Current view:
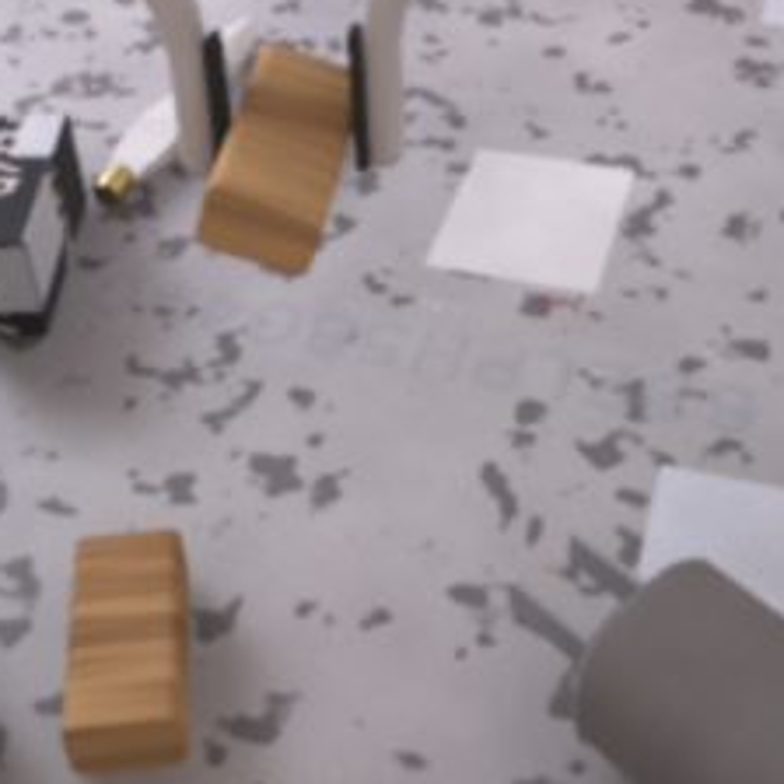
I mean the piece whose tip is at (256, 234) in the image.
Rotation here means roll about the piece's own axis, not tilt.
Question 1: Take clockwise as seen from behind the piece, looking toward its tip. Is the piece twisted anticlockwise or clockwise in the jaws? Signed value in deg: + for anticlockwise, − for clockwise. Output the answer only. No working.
20
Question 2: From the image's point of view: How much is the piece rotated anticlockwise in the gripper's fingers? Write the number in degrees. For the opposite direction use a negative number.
-20
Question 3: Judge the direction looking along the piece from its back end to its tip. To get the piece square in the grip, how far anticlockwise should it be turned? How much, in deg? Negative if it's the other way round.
-20
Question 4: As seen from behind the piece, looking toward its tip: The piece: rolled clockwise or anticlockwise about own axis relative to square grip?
anticlockwise
